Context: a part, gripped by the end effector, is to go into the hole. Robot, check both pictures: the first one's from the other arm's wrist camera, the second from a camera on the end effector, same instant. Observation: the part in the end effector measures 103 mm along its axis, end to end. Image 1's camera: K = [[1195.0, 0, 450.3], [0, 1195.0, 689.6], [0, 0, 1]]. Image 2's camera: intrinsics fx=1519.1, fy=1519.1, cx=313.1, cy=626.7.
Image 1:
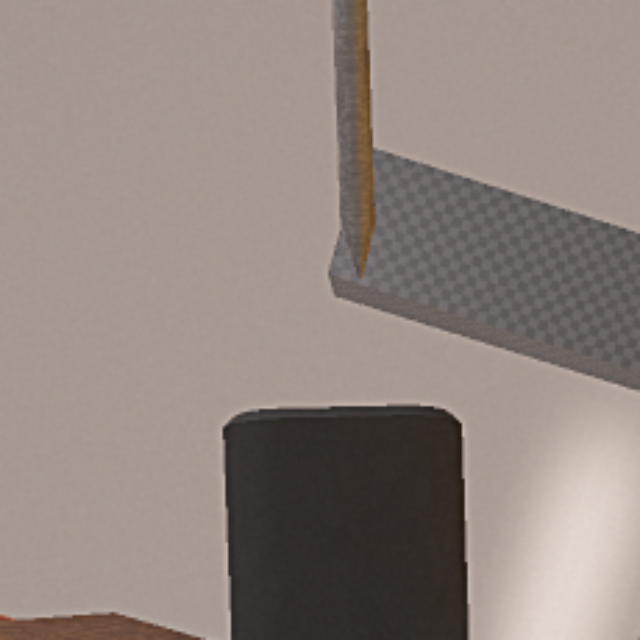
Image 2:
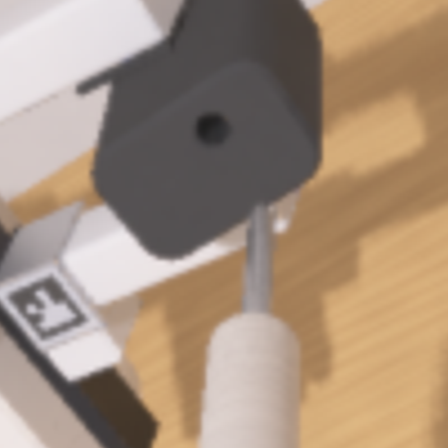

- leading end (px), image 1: (359, 278)
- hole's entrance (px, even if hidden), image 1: (308, 446)
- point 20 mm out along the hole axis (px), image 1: (301, 258)
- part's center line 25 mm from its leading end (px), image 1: (351, 51)
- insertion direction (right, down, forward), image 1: [0.03, 1.00, 0.04]
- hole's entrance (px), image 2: (213, 131)
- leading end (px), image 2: (262, 202)
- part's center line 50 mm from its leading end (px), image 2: (252, 394)
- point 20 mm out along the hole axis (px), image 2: (206, 191)
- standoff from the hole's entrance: 20 mm
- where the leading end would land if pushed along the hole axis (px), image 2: (265, 142)
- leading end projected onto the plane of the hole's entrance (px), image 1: (366, 453)
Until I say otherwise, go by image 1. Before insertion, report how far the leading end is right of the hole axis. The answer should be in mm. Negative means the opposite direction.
6
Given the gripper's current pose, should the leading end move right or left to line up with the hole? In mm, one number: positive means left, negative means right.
6
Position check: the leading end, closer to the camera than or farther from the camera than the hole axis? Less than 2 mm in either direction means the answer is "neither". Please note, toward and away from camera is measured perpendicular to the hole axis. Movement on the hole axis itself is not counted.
farther
